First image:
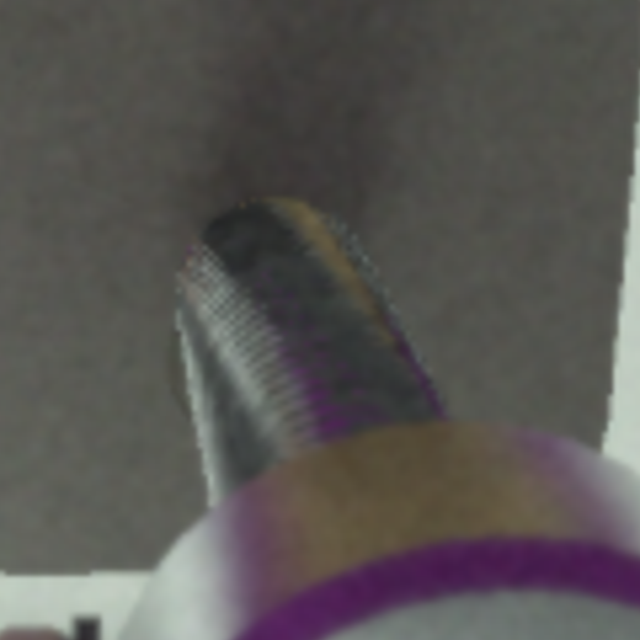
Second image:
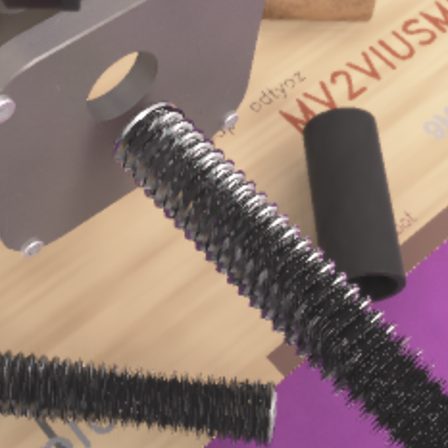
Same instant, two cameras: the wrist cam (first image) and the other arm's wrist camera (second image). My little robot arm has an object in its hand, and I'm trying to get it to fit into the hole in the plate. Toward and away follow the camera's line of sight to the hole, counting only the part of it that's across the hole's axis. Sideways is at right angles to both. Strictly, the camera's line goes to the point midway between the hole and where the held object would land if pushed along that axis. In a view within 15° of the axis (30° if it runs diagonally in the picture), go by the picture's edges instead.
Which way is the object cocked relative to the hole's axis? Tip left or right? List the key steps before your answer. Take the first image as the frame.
Tip at (271, 289)
50 mm back along its center line: (343, 490)
If it were straight, that would be at (369, 491)
The difference has a component of 24.1 px left
At about 16.83 px/mm, that's 24.1 / 16.83 = 1.4 mm
Its tail end leans asin(1.4 / 50) = 2° that way, so its tip points right
=> right

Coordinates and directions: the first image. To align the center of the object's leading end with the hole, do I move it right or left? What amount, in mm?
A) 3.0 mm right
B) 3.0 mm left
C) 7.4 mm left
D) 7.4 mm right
B

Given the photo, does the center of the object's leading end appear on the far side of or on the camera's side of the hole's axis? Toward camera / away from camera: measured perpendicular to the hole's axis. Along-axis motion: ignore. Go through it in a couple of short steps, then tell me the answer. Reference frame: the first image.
The first image: tip at (271, 289), hole at (263, 361)
The second image: tip at (142, 130), hole at (122, 87)
Let g be the gap along the axis, d the offset away from the first image's camera, and s the offset to the right in the first image
s ≈ 3.0 mm
In the first image it looks -5.0 mm out along the axis: 0.29 g + 0.96 d - 0.03 s = -5.0
In the second image it looks 8.4 mm out along the axis: 0.87 g - 0.5 d + 0.01 s = 8.4
Solving: g = 5.7 mm, d = -6.8 mm
=> camera's side

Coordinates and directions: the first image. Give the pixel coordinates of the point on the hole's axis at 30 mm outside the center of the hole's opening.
(311, 474)

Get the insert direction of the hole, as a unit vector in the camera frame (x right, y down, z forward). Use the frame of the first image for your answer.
[-0.03, -0.38, 0.93]

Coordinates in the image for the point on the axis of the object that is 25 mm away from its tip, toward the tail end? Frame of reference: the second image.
(231, 222)

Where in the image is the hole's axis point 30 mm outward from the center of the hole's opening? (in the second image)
(229, 201)

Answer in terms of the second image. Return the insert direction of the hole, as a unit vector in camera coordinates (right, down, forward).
[-0.61, -0.70, 0.36]

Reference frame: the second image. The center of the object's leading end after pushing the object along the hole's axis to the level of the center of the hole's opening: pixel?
(124, 111)

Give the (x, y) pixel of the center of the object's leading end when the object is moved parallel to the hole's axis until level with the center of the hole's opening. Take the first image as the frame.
(263, 273)
